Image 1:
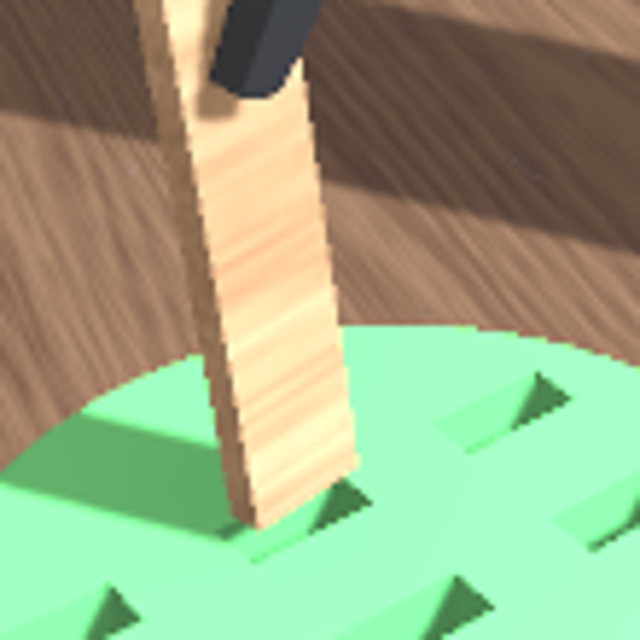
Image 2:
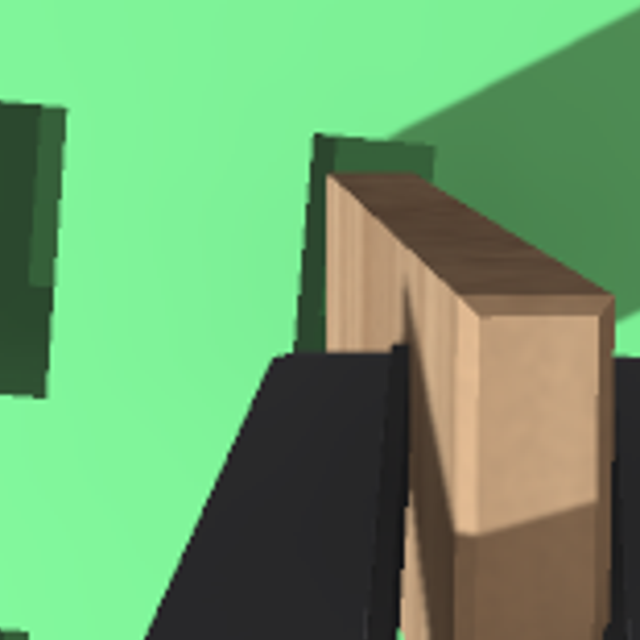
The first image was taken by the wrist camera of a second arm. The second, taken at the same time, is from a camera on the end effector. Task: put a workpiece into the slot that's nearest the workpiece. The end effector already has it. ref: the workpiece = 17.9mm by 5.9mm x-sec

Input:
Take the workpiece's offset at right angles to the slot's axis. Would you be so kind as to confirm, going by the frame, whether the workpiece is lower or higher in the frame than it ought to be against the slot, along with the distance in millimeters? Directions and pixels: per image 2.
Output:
Lower, 0.7 mm

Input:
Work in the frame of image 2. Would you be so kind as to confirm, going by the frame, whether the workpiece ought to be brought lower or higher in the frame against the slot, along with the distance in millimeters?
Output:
Higher, 0.7 mm

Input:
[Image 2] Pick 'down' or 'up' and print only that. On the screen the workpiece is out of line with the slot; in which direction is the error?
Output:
down

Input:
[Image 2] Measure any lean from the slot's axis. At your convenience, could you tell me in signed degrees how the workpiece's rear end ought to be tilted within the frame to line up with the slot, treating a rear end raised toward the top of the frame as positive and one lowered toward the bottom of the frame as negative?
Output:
-4°

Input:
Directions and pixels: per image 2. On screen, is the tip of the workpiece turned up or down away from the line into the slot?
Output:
down

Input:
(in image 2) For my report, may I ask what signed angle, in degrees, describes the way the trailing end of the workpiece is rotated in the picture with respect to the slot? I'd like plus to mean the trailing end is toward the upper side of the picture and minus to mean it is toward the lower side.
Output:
+4°

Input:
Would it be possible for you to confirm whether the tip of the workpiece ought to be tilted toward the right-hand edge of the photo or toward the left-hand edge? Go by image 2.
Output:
It ought to be tilted toward the right-hand edge.

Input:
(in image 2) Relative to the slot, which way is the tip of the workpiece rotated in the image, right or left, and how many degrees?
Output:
Left, 6 degrees

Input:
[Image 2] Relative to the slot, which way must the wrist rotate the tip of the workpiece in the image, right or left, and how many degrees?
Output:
Right, 6 degrees

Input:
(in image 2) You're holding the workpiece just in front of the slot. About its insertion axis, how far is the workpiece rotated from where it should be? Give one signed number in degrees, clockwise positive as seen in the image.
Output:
-5°

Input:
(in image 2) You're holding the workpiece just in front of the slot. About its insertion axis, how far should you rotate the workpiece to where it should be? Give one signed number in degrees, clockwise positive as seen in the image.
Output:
+5°

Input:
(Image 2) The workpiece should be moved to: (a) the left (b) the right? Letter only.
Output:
a

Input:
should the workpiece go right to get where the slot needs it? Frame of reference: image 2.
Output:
no
